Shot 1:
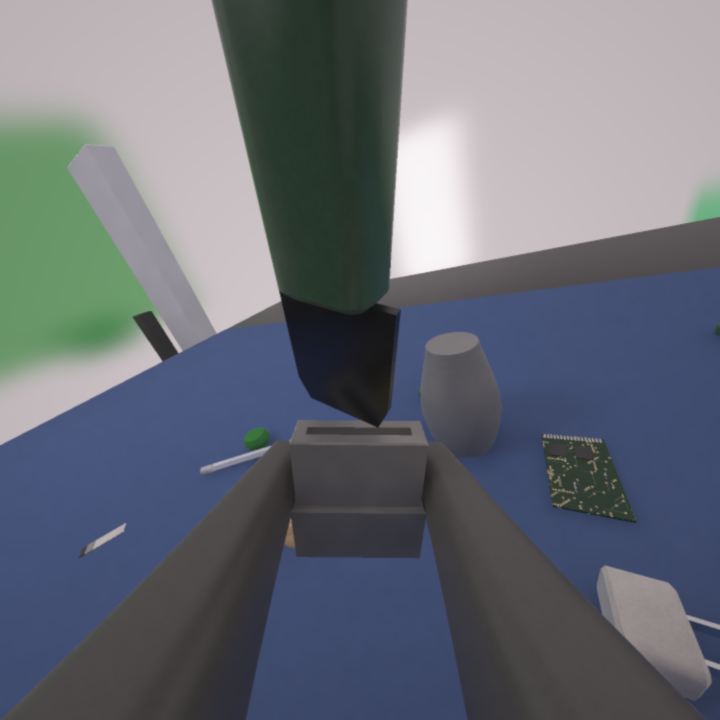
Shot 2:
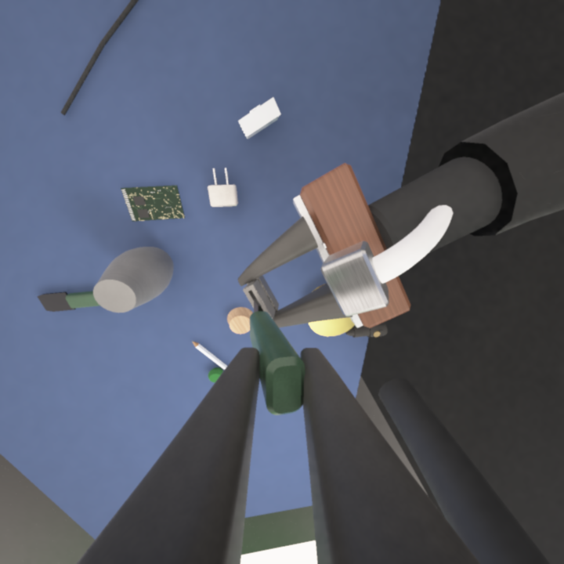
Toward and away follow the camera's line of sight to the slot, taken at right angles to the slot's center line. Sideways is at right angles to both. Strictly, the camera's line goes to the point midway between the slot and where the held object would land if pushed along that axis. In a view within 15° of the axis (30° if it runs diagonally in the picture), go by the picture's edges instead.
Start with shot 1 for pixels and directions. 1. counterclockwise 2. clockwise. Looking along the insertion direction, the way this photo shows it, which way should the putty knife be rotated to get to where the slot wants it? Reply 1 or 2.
1
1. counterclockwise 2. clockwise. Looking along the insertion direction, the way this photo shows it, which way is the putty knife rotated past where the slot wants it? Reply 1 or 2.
2
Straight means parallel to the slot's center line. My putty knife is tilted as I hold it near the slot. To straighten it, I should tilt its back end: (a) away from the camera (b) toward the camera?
a
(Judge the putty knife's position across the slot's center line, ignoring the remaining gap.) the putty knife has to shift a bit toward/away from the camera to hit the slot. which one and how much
toward, 5.5 mm
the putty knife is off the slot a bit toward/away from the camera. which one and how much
away, 5.5 mm
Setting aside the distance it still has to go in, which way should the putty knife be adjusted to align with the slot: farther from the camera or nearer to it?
Nearer
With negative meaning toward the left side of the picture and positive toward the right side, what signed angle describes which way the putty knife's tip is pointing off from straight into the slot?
+2°
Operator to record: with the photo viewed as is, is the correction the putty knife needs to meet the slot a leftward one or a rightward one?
Rightward
